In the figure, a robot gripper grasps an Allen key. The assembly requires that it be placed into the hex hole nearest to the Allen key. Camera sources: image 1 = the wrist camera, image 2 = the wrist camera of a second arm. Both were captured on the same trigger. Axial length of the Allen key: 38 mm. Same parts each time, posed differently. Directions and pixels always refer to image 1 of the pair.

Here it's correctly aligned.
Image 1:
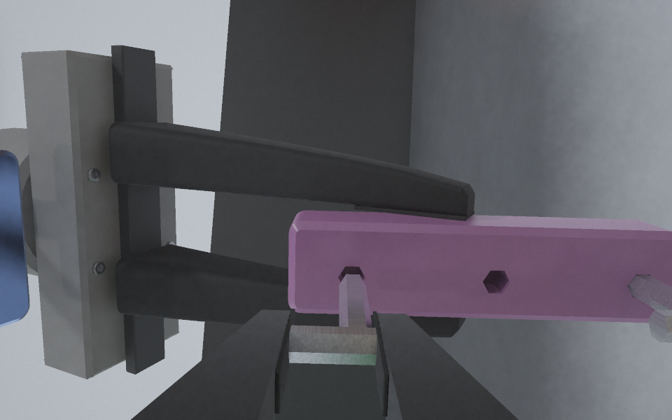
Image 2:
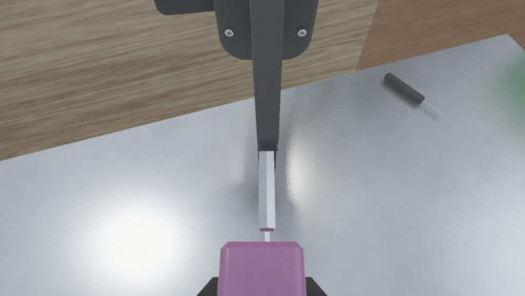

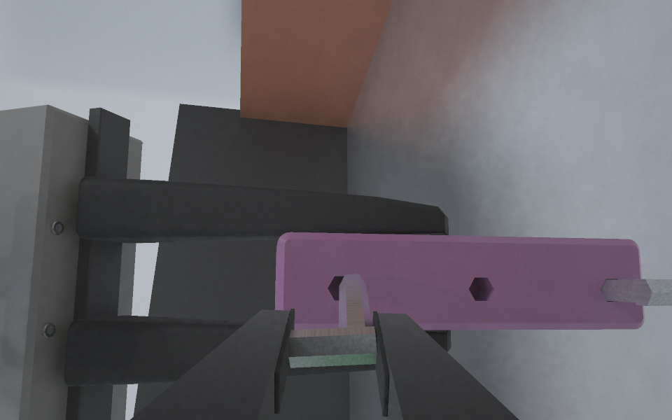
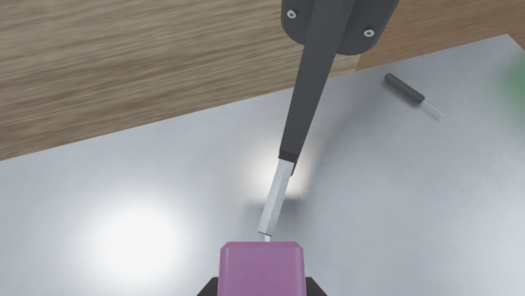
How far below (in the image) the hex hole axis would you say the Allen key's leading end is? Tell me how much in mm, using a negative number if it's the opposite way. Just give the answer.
-0.9
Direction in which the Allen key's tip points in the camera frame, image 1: [0.01, -0.17, 0.98]

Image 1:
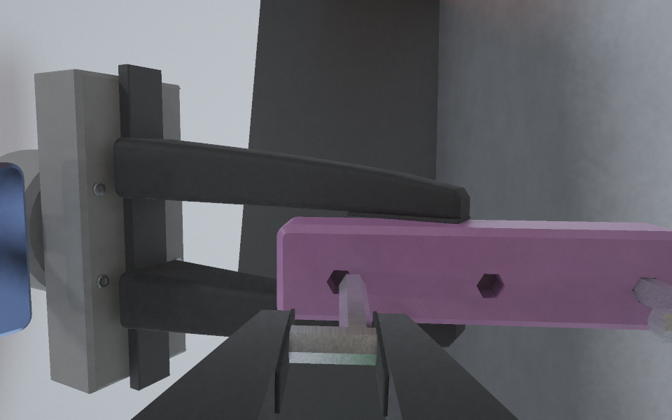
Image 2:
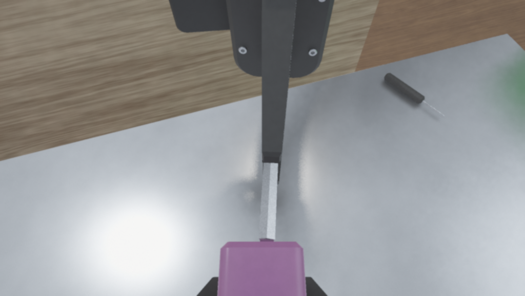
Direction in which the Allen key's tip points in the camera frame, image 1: [0.01, -0.17, 0.98]

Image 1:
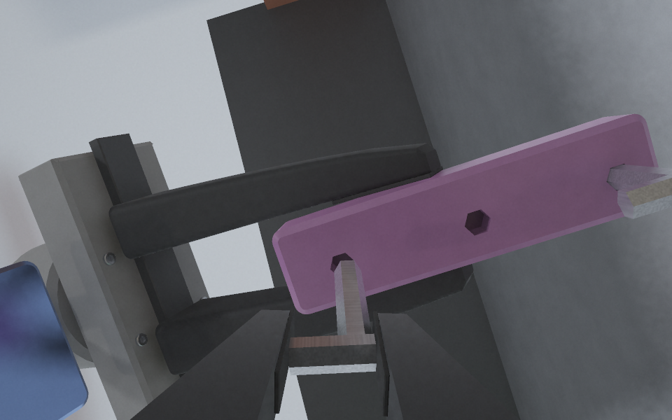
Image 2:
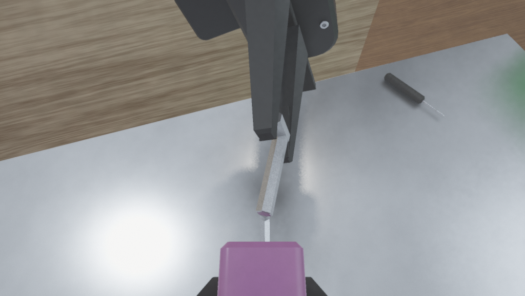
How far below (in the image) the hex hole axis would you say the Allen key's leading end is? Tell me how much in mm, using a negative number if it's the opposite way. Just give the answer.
-1.7
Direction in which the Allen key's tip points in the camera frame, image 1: [-0.03, -0.32, 0.95]

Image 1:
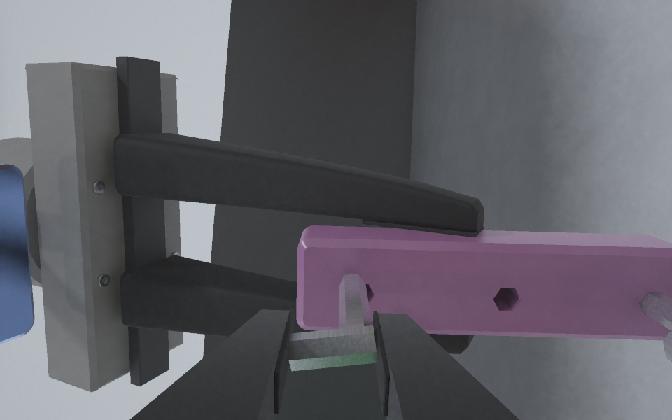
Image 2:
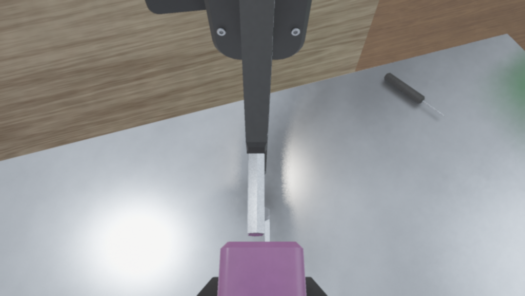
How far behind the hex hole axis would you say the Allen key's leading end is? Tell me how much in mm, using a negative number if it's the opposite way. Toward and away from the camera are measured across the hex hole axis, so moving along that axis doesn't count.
-4.3
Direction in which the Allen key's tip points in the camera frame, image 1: [0.01, -0.17, 0.98]
